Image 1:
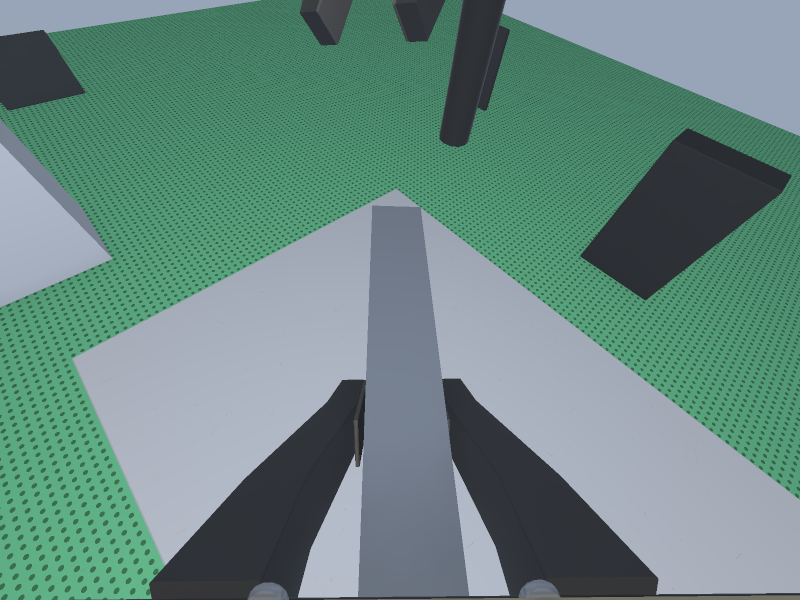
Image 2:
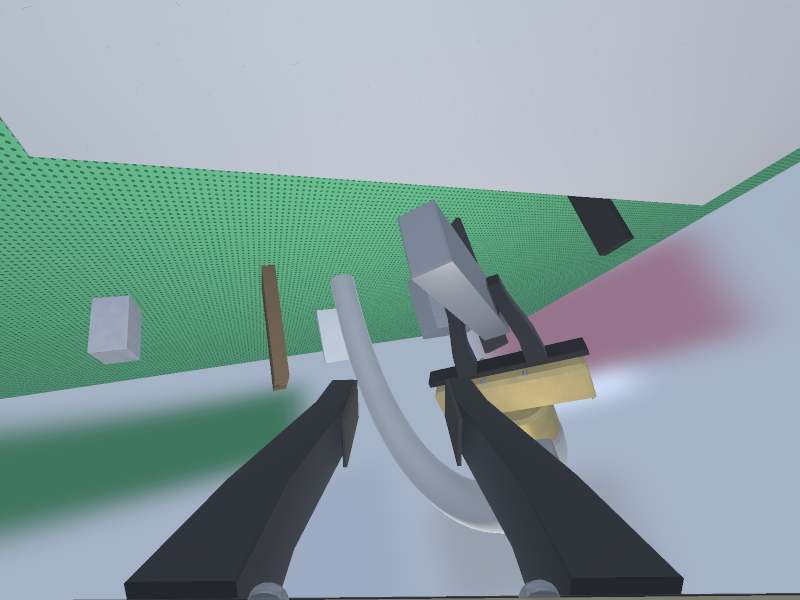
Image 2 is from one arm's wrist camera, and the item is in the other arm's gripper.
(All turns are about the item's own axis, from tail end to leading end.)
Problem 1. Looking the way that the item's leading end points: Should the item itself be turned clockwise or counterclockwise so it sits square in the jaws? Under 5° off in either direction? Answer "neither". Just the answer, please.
neither
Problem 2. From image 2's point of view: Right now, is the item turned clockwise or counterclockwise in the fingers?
counterclockwise
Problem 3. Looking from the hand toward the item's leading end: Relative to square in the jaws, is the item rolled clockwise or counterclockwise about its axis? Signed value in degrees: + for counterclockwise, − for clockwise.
-4
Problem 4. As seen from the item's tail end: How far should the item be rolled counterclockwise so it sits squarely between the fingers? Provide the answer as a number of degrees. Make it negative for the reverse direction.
+4
